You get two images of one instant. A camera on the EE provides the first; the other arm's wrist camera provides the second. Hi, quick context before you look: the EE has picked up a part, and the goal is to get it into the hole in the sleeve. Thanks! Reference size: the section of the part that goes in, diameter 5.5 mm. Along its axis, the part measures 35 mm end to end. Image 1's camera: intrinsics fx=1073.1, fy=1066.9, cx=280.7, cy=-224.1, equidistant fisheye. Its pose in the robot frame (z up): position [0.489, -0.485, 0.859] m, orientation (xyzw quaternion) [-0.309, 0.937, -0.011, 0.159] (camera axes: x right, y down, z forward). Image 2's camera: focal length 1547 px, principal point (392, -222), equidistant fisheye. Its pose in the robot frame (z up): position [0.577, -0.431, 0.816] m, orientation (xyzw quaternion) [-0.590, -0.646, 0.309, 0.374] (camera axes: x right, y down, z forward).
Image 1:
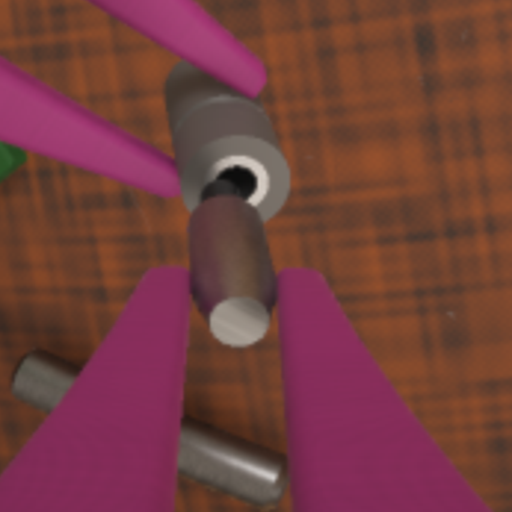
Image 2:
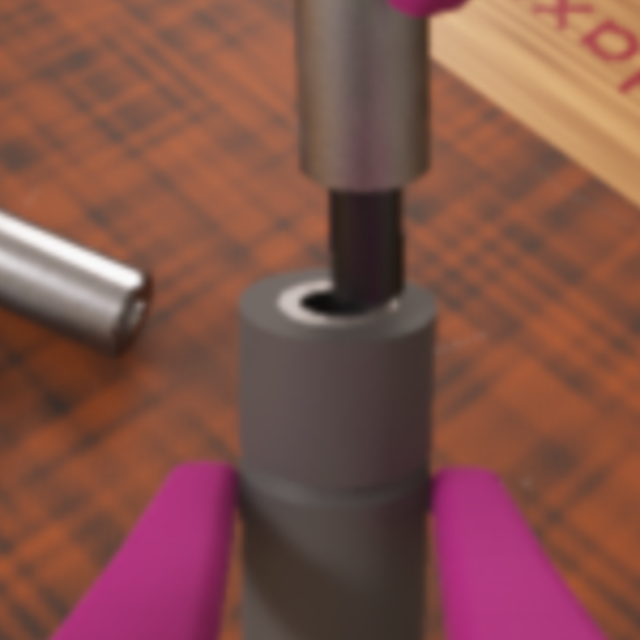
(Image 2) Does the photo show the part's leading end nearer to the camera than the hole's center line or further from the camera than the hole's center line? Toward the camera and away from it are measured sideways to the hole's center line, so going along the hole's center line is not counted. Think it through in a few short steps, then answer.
Image 2: tip at (368, 297), hole at (337, 303)
Image 1: tip at (220, 195), hole at (235, 184)
Let g be the gap along the axis, d the offset away from image 2's camera, and s the offset to the right in image 2
s ≈ 2.2 mm
In image 2 it looks 0.5 mm out along the axis: 0.92 g + 0.38 d = 0.5
In image 1 it looks -2.5 mm across the axis (right is positive): 0.65 d - 0.76 s = -2.5
Solving: g = 1.1 mm, d = -1.3 mm
Answer: nearer
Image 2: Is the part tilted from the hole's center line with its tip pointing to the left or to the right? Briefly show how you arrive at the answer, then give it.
Tip at (368, 297)
20 mm back along its center line: (362, 47)
If it were straight, that would be at (373, 39)
The difference has a component of 11.0 px to the left
At about 14.1 px/mm, that's 11.0 / 14.1 = 0.8 mm
Its rear end leans asin(0.8 / 20) = 2° that way, so its tip points to the right
Answer: right
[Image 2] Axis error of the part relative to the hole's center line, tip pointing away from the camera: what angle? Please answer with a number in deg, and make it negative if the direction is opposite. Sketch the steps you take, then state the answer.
If it were straight, the part would be seen about 68° from end-on
It's seen about 62° from end-on
Its rear end leans 68 - 62 = 6° nearer to the camera, so its tip points further from the camera
Answer: 6
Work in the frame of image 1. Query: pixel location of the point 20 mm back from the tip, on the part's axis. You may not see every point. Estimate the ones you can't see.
(230, 260)
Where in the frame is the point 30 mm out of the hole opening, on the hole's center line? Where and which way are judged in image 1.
(272, 304)
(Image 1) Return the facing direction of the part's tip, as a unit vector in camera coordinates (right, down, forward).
[-0.11, -0.01, 0.99]
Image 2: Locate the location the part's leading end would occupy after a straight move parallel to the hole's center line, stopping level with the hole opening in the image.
(367, 309)
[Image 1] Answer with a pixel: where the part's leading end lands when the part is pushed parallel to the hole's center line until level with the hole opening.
(219, 192)
